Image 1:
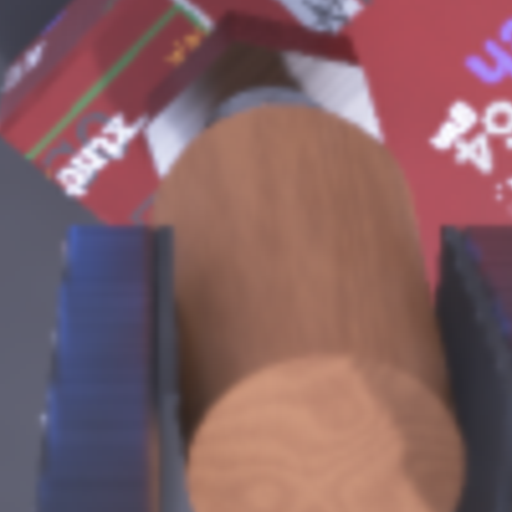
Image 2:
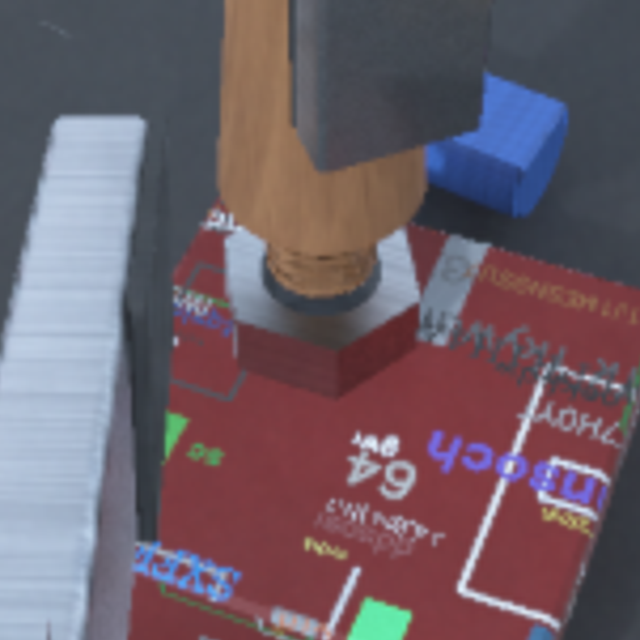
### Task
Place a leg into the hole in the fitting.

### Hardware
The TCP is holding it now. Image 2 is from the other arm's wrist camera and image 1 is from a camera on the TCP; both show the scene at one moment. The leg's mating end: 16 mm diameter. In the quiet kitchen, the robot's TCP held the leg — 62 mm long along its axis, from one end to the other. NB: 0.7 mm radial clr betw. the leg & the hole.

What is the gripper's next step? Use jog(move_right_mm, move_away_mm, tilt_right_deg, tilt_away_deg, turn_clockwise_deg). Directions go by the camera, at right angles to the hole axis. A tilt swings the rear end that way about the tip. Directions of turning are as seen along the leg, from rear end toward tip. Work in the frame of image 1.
jog(0.0, 0.0, 0, 0, 0)
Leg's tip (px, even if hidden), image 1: (271, 165)
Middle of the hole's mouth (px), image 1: (269, 156)
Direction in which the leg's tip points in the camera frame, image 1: [0.00, -0.39, 0.92]
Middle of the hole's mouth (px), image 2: (321, 269)
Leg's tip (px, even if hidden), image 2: (321, 256)
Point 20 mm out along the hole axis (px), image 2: (322, 170)
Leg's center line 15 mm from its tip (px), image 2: (322, 183)
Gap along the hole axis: 2.6 mm
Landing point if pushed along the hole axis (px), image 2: (321, 269)
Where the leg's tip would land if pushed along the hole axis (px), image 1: (269, 156)
